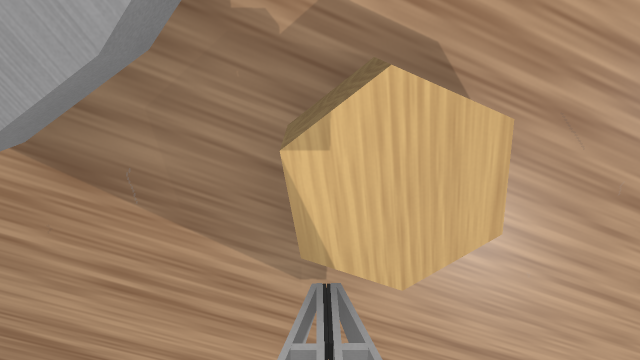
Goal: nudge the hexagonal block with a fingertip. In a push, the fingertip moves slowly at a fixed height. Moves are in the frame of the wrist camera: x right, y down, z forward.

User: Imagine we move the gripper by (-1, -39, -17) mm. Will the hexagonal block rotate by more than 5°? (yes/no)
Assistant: yes

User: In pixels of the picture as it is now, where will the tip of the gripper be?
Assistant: (322, 178)

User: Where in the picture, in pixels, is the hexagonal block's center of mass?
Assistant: (388, 176)

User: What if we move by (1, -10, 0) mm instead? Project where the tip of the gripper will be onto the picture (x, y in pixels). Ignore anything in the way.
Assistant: (330, 264)

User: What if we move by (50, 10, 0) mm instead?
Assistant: (476, 325)
